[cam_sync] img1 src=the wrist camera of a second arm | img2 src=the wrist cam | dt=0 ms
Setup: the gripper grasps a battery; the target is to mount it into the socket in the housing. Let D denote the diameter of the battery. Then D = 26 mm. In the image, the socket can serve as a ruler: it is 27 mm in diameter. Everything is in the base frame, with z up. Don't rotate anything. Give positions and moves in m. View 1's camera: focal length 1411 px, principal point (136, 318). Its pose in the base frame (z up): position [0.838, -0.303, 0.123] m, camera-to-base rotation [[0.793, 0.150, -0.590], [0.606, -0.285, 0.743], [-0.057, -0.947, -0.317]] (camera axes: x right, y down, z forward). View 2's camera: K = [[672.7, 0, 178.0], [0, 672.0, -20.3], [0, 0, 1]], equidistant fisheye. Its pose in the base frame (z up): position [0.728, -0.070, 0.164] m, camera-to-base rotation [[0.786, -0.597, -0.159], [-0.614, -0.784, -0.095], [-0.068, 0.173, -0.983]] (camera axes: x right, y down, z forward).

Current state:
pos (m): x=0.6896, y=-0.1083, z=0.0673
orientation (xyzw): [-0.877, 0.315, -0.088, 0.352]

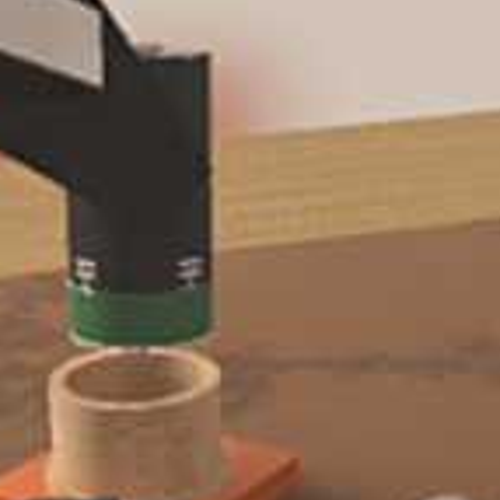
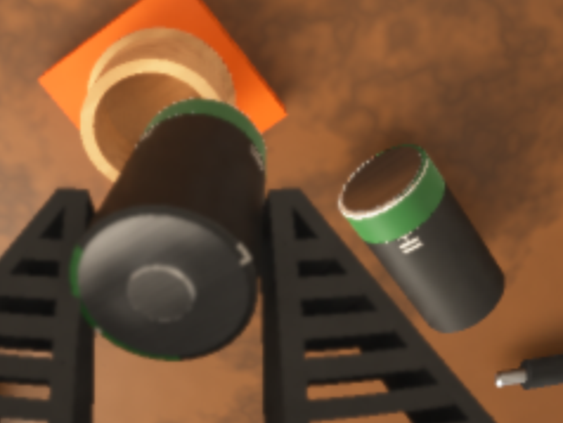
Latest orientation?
[-0.877, 0.315, -0.088, 0.352]
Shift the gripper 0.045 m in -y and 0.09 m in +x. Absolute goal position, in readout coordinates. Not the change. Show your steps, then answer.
Now at x=0.6896, y=-0.1083, z=0.0673
Move by x=0.0900, y=-0.0450, z=0.0000
x: 0.6896 + 0.0900 = 0.7796
y: -0.1083 - 0.0450 = -0.1533
z: 0.0673 + 0.0000 = 0.0673
Final answer: x=0.7796, y=-0.1533, z=0.0673
